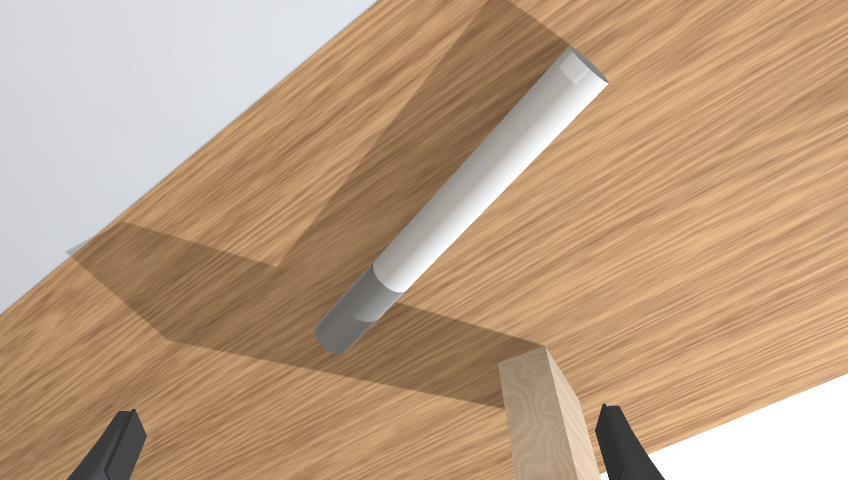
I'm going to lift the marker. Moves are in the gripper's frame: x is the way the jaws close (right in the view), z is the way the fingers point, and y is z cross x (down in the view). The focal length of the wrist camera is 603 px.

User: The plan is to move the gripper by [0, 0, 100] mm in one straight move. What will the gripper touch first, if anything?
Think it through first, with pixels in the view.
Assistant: Path of the gripper's tip: [371, 419] to [385, 195]
Height above the table: 89 mm to -11 mm
After 90 mm, a finger hits the table at [537, 199].
Answer: The table
